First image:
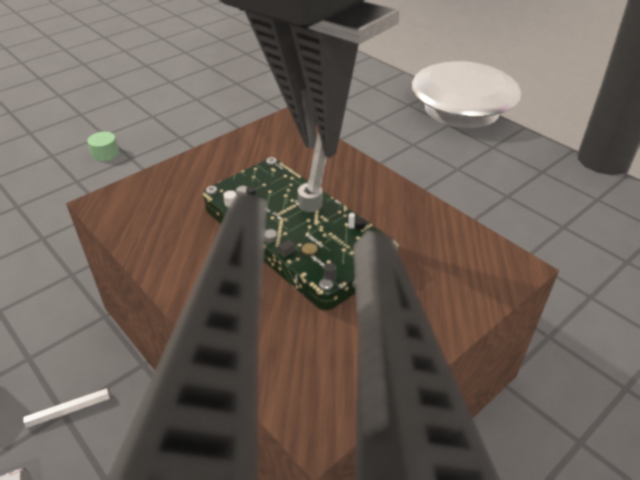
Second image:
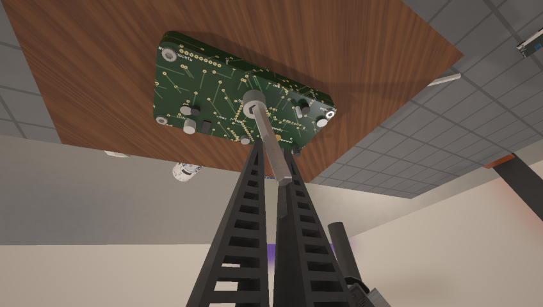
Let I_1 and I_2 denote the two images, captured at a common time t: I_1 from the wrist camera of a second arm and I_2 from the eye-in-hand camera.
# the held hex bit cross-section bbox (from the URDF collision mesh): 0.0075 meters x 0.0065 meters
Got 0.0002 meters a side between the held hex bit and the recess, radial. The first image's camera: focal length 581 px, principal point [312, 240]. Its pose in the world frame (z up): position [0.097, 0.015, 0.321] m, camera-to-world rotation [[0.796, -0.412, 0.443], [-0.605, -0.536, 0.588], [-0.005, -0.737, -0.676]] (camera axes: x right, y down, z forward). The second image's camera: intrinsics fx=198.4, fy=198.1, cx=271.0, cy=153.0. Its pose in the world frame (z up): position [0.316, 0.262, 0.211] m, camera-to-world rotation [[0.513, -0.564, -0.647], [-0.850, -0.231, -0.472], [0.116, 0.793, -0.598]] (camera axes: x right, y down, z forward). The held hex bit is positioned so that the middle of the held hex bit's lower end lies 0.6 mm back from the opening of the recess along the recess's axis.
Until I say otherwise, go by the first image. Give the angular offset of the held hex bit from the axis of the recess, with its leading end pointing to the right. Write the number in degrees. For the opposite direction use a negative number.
-9

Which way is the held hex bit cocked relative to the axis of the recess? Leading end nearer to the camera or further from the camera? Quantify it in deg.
2° further
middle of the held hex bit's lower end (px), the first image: [313, 189]
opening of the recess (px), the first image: [310, 190]
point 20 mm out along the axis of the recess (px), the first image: [309, 160]
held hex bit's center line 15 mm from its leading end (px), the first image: [317, 167]
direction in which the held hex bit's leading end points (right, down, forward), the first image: [-0.15, 0.71, 0.69]
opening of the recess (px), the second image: [255, 110]
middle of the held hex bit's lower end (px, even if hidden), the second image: [258, 109]
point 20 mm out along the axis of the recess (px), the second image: [257, 135]
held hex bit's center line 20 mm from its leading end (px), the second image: [266, 133]
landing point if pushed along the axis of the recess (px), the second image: [257, 108]
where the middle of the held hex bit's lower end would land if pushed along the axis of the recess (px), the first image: [313, 190]

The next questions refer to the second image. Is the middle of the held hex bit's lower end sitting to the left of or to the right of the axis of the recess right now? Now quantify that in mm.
2 mm right

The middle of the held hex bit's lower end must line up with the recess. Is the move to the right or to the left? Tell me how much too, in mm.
2 mm left

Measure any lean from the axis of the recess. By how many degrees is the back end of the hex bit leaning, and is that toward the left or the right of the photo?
9°, toward the right.

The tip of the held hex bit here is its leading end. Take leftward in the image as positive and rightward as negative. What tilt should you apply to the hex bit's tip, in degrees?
-9°
